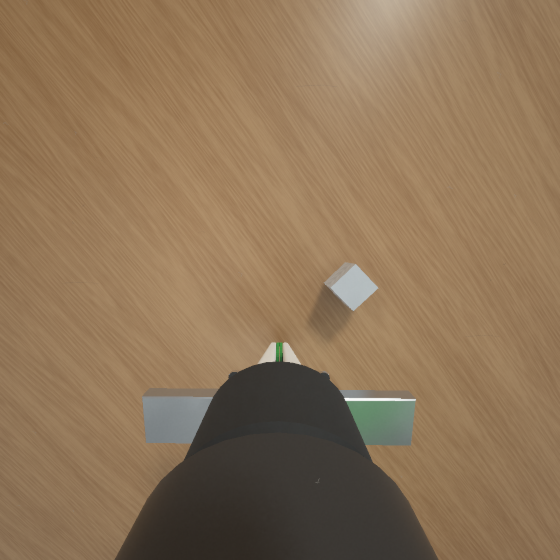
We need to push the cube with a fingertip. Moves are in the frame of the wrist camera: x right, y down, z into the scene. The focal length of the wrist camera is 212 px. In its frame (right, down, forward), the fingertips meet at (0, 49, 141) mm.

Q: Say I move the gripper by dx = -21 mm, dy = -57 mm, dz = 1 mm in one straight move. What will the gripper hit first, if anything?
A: Nothing

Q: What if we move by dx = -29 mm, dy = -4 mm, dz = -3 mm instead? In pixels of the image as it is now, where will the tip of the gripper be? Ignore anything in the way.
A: (234, 348)

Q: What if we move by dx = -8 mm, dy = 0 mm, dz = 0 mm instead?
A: (266, 353)

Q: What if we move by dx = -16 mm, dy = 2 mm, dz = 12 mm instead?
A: (256, 349)

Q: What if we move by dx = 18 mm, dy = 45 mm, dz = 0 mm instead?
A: (306, 421)
